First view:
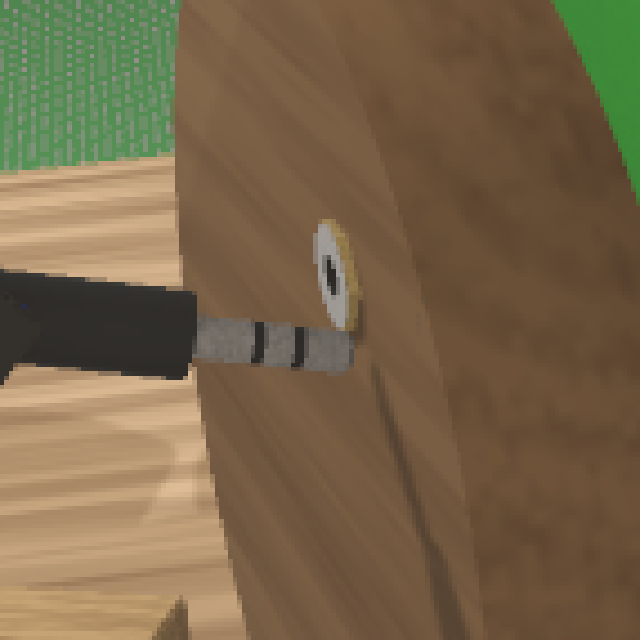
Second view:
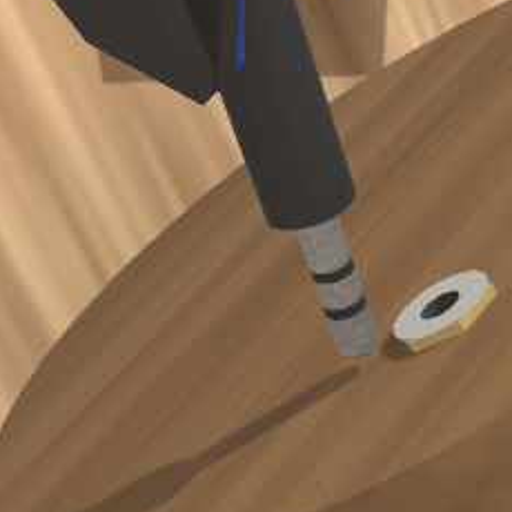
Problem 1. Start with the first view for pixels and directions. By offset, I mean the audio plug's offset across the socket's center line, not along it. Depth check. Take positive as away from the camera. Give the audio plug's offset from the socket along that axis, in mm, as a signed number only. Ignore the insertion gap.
-3.6
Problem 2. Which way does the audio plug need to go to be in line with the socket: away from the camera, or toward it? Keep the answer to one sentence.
It needs to go away from the camera.
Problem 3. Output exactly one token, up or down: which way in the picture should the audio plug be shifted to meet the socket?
up
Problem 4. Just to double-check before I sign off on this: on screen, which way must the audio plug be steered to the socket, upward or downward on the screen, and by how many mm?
Upward, 6.7 mm
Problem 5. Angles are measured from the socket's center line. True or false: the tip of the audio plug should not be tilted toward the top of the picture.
False
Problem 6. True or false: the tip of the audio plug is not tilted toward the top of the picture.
True
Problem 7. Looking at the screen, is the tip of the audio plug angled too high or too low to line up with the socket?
Too low
